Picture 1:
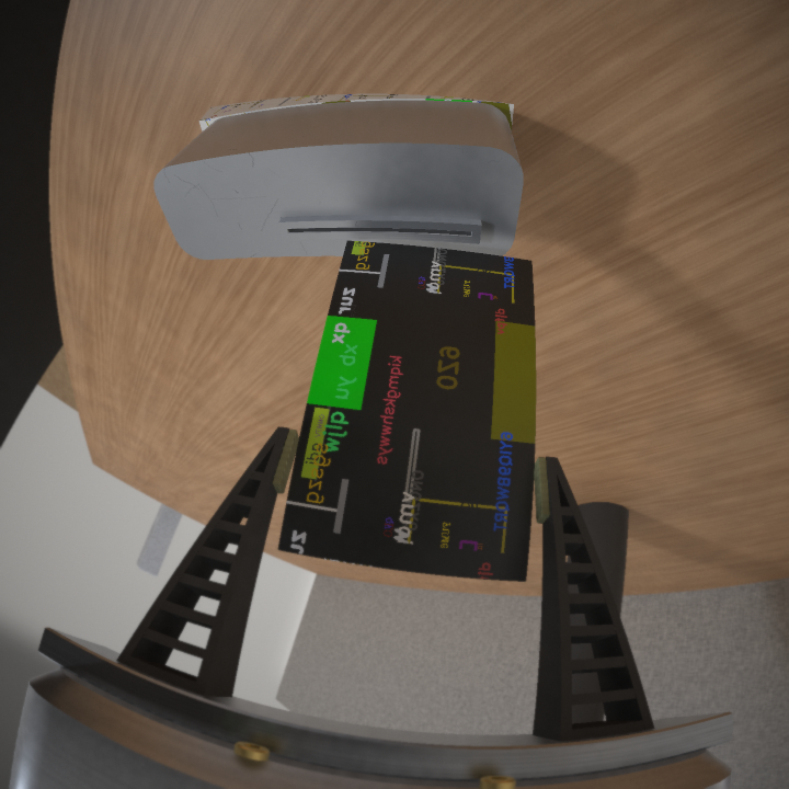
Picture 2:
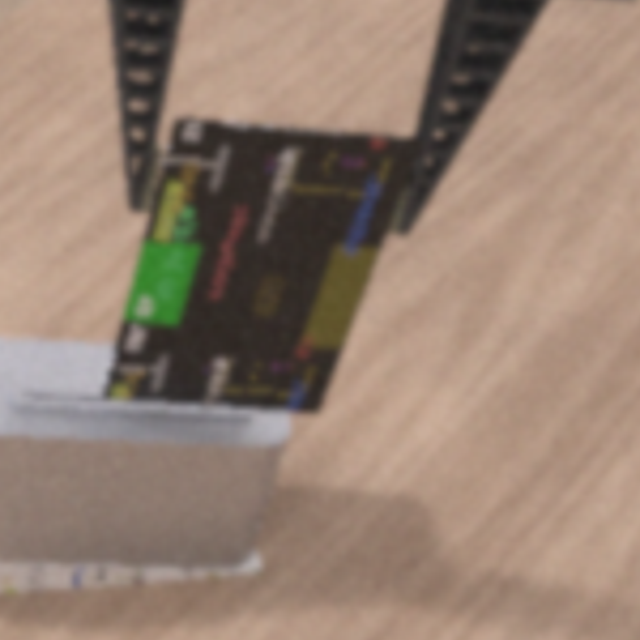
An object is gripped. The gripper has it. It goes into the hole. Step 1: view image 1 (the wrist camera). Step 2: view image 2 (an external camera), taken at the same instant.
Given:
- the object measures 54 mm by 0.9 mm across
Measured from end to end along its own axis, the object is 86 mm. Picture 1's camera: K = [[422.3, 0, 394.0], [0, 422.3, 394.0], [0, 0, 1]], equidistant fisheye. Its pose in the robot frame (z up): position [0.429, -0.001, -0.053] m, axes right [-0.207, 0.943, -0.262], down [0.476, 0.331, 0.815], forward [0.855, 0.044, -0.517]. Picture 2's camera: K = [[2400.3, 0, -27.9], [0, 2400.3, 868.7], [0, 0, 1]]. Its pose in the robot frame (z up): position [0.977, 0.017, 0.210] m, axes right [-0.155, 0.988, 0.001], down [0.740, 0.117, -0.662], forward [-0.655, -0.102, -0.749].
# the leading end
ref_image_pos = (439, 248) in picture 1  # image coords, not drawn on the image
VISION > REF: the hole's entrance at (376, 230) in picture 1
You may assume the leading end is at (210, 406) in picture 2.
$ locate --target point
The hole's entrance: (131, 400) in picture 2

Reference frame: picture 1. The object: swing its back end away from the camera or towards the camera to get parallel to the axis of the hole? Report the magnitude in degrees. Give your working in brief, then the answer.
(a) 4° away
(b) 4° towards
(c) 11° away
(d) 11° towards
If it were straight, the object would be seen about 37° from end-on
It's seen about 48° from end-on
Its back end leans 48 - 37 = 11° away from the camera, so its leading end points towards the camera
Answer: d
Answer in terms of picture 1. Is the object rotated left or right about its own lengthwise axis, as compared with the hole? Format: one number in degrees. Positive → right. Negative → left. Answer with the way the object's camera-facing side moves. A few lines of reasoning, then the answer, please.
Across its leading end, its midline runs from (352, 241) to (527, 260)
Matched to the hole, that would run from (352, 244) to (528, 257)
So it's rolled about 3° right
Answer: 3
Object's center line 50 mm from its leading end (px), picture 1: (421, 412)
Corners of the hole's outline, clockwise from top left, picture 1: (290, 229), (467, 232), (467, 235), (291, 232)
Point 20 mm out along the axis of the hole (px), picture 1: (364, 274)
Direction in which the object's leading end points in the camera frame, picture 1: [0.13, -0.92, 0.38]
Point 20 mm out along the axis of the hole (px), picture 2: (148, 331)
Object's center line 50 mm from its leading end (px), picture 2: (259, 253)
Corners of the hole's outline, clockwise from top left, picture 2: (25, 393), (235, 403), (236, 407), (26, 396)
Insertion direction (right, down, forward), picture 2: [-0.14, 0.67, 0.73]
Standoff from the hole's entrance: 2.5 mm
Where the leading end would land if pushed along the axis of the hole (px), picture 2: (208, 414)
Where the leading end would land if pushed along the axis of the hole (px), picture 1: (440, 243)
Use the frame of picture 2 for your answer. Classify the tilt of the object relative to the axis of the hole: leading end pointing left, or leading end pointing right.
Left
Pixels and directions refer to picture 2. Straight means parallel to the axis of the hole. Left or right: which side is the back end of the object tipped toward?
Right
